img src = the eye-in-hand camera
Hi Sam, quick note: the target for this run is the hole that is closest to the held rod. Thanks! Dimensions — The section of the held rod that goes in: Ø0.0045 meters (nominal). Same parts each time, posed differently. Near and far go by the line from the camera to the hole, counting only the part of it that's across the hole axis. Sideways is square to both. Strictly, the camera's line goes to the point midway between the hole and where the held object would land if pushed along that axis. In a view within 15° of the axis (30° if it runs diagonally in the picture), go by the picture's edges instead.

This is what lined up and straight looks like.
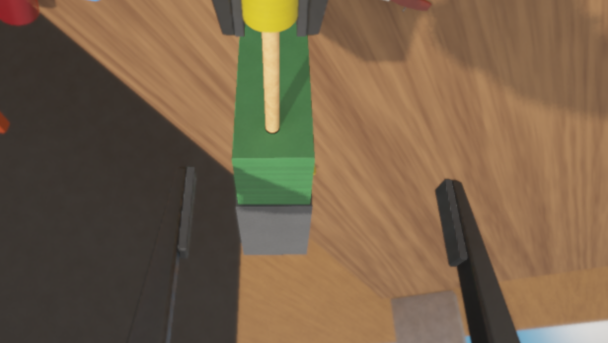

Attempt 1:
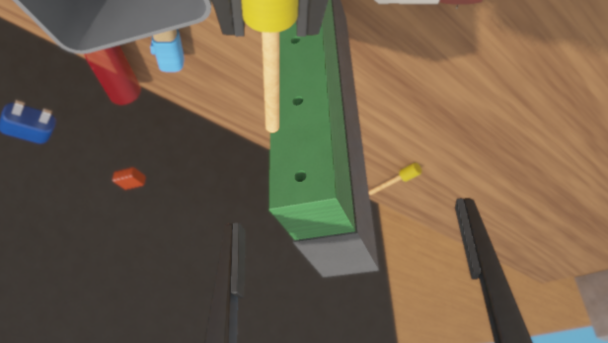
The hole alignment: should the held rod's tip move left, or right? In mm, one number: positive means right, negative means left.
-1.1
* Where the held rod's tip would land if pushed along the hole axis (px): (304, 177)
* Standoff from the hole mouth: 36.0 mm

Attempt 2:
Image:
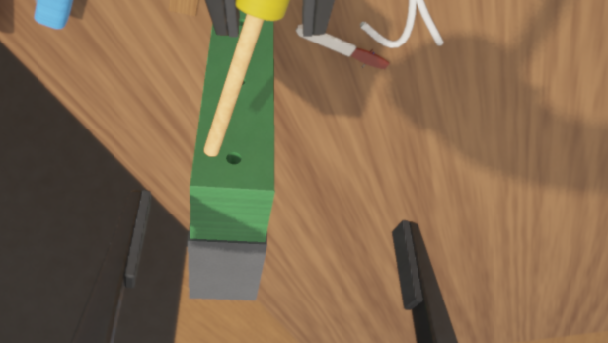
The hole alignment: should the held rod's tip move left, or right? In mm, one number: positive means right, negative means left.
7.3
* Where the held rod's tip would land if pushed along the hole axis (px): (210, 168)
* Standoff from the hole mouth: 8.3 mm

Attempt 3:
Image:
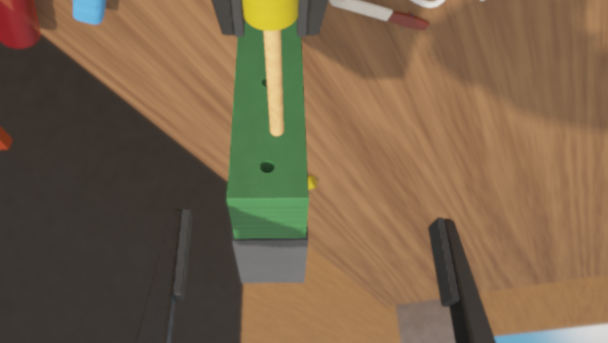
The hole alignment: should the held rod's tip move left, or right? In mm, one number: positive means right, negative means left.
-3.7
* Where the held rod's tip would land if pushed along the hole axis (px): (277, 147)
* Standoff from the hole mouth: 10.0 mm

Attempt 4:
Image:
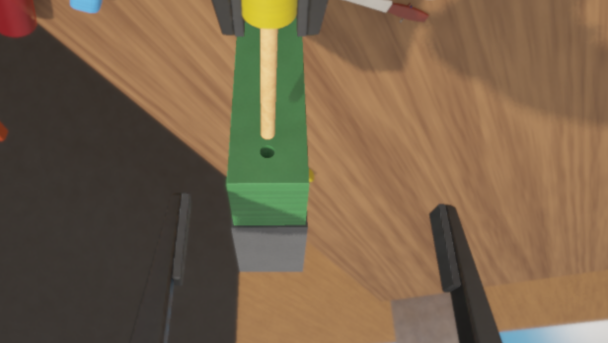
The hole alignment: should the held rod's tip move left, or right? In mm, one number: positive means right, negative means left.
-0.3
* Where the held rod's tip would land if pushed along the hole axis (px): (268, 144)
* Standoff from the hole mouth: 5.8 mm

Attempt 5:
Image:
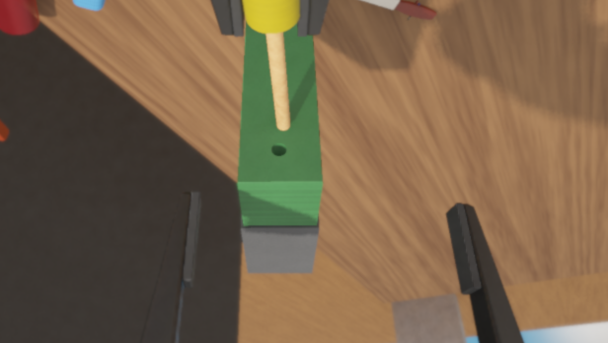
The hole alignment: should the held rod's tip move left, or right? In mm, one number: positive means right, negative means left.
-1.5
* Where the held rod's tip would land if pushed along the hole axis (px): (283, 127)
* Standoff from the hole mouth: 0.9 mm

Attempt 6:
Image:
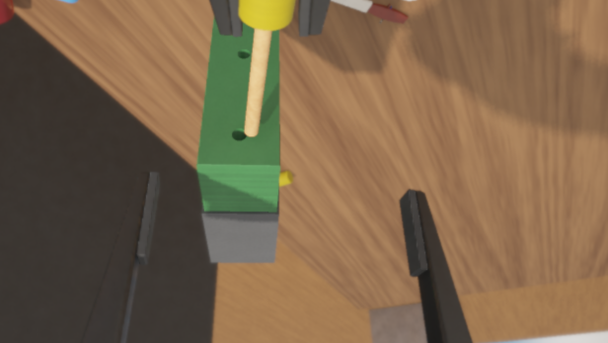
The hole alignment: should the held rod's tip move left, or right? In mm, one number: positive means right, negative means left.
-3.9
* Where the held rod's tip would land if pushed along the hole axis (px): (251, 135)
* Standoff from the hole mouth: 2.0 mm
